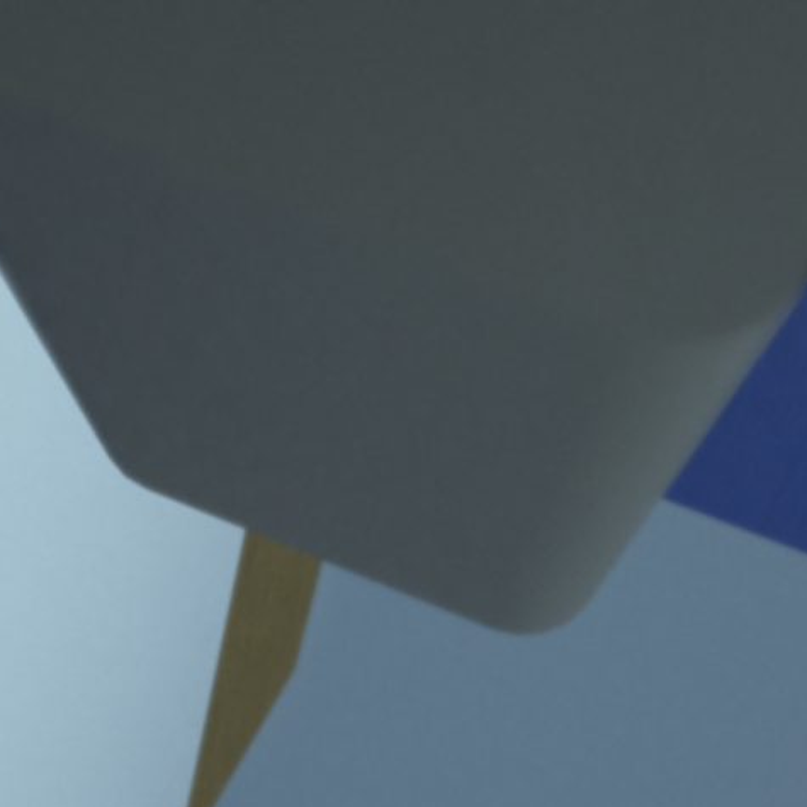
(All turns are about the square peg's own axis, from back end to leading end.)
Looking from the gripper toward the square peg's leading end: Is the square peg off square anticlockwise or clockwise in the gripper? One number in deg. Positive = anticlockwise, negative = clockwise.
-22
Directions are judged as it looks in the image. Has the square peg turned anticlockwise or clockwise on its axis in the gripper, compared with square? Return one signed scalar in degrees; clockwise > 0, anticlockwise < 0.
22
